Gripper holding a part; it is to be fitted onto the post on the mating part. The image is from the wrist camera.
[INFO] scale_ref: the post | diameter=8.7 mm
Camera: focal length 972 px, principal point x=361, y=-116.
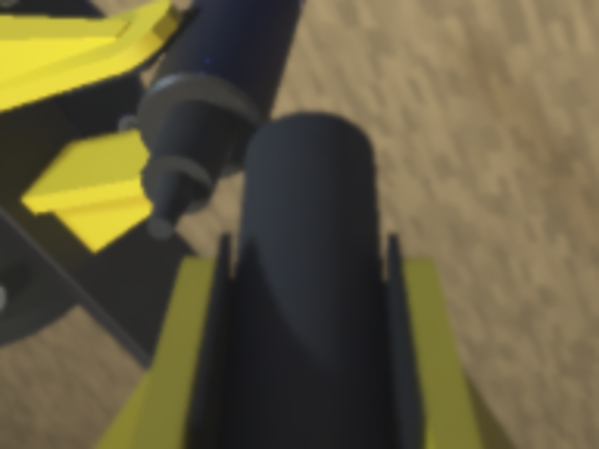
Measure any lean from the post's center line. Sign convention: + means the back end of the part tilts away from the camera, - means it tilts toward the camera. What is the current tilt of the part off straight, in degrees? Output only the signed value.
+2

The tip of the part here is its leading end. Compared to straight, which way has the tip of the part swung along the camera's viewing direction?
Toward the camera

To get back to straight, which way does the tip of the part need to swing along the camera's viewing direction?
Away from the camera

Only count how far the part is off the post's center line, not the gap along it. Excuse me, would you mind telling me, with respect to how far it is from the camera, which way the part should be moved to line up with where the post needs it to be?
Farther from the camera

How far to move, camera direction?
15.1 mm away from the camera.

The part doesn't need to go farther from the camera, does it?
Yes, it does.

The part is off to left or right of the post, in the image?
Right

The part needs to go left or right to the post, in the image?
Left

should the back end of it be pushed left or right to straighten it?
left

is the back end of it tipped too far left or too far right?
right
